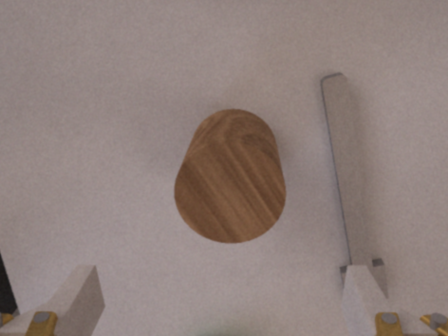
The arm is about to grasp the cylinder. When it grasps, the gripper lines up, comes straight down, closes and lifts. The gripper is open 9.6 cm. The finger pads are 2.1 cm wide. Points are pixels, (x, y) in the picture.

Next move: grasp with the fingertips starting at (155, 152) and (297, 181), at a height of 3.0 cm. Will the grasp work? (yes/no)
yes
